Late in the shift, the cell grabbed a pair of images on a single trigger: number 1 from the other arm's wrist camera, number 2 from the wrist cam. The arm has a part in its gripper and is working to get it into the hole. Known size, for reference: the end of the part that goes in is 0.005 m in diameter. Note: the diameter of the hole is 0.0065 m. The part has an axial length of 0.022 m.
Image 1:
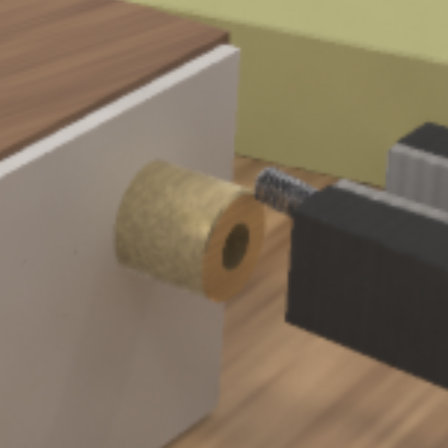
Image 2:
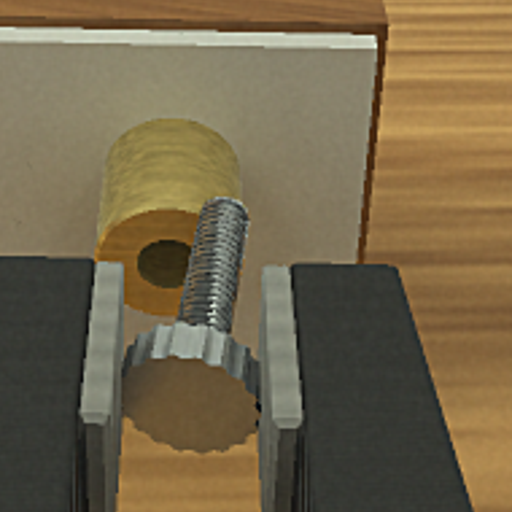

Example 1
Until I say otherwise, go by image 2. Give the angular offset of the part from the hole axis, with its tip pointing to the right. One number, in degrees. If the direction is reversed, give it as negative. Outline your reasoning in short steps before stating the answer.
Tip at (225, 214)
20 mm back along its center line: (191, 387)
If it were straight, that would be at (229, 381)
The difference has a component of 38.2 px to the left
At about 12.13 px/mm, that's 38.2 / 12.13 = 3.1 mm
Its rear end leans asin(3.1 / 20) = 9° that way, so its tip points to the right
=> 9
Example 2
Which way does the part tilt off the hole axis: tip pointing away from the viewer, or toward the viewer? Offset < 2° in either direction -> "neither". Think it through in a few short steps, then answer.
If it were straight, the part would be seen about 41° from end-on
It's seen about 45° from end-on
Its rear end leans 45 - 41 = 4° away from the viewer, so its tip points toward the viewer
=> Toward
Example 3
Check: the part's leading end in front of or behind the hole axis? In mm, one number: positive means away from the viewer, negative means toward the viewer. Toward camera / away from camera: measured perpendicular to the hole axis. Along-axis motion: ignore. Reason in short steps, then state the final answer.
Image 2: tip at (225, 214), hole at (168, 264)
Image 1: tip at (265, 183), hole at (235, 246)
Let g be the gap along the axis, d the offset away from image 2's camera, and s the offset to the right in image 2
s ≈ 5.6 mm
In image 2 it looks -4.8 mm out along the axis: 0.69 g + 0.72 d - 0.02 s = -4.8
In image 1 it looks -8.8 mm across the axis (down is positive): 0.86 d - 0.51 s = -8.8
Solving: g = 0.4 mm, d = -6.9 mm
=> -6.9
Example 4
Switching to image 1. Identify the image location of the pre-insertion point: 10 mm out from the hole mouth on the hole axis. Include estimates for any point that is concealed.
(302, 270)
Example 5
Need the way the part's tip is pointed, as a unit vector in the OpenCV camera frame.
[-0.69, -0.30, 0.66]
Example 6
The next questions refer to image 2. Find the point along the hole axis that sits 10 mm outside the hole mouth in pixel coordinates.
(166, 342)
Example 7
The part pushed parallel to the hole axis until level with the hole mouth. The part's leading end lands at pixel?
(225, 210)
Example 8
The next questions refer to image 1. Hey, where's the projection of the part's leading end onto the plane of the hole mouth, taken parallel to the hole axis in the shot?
(261, 182)
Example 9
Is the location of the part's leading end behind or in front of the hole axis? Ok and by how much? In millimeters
Behind, 1.4 mm
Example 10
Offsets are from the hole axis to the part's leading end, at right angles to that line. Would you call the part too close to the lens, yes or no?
No
